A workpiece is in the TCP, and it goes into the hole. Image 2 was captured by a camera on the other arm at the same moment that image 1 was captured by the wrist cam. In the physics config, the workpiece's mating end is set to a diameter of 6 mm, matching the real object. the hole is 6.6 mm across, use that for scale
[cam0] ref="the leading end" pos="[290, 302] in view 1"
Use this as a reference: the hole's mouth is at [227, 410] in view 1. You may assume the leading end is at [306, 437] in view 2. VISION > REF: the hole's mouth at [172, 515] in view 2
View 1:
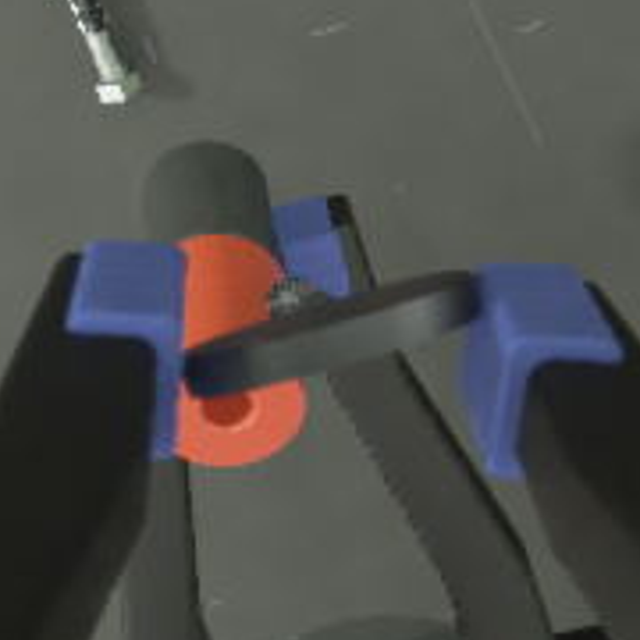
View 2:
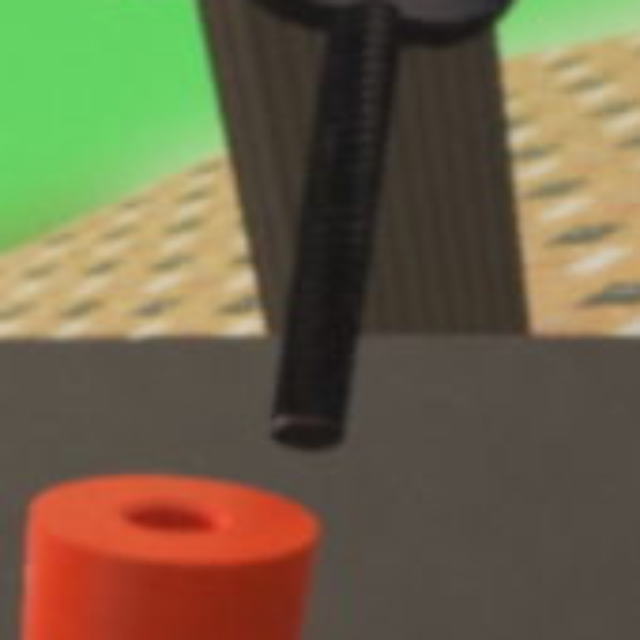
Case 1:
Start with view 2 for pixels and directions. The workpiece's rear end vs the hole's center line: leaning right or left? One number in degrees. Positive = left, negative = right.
-1

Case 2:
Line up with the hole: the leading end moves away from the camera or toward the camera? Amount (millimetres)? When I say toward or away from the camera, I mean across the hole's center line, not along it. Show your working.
View 2: leading end at [306, 437], hole at [172, 515]
View 1: leading end at [290, 302], hole at [227, 410]
Let g be the gap along the axis, d the offset away from view 2's camera, and s the offset to the right in view 2
s ≈ 8.7 mm
In view 2 it looks 6.5 mm out along the axis: 0.96 g + 0.28 d - 0.01 s = 6.5
In view 1 it looks -11.7 mm out along the axis: 0.69 g - 0.73 d - 0.01 s = -11.7
Solving: g = 1.7 mm, d = 17.6 mm
Answer: toward, 17.6 mm

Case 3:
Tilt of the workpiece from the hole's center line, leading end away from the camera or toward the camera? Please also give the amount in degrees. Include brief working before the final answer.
If it were straight, the workpiece would be seen about 77° from end-on
It's seen about 112° from end-on
Its rear end leans 112 - 77 = 35° away from the camera, so its leading end points toward the camera
Answer: toward, 35°

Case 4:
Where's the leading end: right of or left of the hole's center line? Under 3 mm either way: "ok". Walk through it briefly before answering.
Leading end at [306, 437], hole at [172, 515]
Gap along the axis ≈ 1.7 mm
Pushed straight in, it lands at [303, 460]
Its miss has a component of 121.7 px right
Scale that way ≈ 14.02 px/mm
Offset = 121.7 / 14.02 = 8.7 mm
Answer: right
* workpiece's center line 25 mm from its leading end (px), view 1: [310, 318]
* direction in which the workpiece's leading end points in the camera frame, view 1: [-0.01, -0.09, 1.00]
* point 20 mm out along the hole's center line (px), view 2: [206, 185]
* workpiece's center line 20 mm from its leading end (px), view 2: [342, 185]
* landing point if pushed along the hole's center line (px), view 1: [289, 293]

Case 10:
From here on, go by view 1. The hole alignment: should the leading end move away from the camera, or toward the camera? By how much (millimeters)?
away, 17.2 mm

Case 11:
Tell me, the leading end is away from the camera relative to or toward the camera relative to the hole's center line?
toward
